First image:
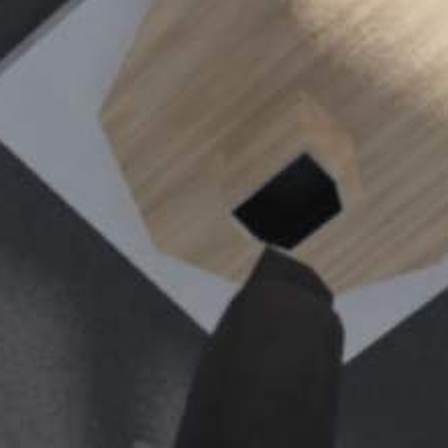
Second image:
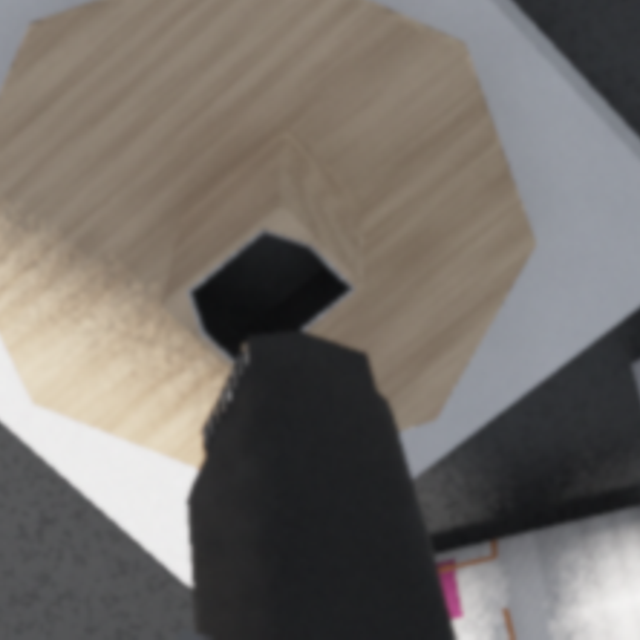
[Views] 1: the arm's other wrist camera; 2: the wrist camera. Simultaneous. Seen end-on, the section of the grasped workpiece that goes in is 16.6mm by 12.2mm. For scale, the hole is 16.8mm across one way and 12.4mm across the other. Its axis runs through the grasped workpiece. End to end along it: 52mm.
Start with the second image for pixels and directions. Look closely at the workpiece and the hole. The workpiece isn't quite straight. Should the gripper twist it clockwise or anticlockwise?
clockwise

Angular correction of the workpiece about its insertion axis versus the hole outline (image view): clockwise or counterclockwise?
clockwise

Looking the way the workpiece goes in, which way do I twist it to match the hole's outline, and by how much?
Clockwise, 22°

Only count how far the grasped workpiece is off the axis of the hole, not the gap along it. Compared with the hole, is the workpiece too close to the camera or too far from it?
Too close

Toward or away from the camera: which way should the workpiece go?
Away from the camera

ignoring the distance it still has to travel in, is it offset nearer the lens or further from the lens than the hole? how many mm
nearer the lens, 2.4 mm

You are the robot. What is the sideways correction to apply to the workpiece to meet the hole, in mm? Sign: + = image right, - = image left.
-2.5 mm

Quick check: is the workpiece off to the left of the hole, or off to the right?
It's off to the right.

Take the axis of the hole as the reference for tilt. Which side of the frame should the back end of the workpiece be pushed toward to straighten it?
Left

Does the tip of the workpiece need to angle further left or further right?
Further right

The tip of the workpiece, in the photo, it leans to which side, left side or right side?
left
